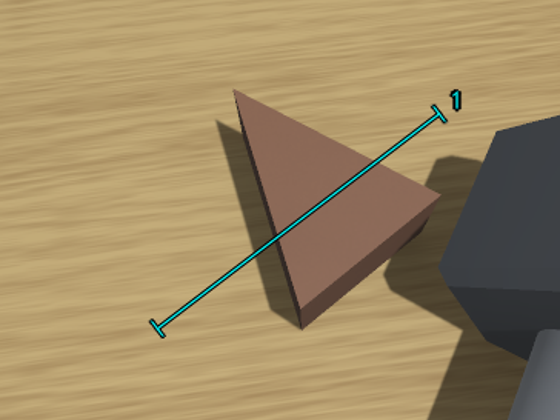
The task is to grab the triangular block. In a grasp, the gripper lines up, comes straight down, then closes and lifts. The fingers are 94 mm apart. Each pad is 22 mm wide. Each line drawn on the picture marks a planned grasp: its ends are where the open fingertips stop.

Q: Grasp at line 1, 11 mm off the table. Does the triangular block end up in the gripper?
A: Yes.
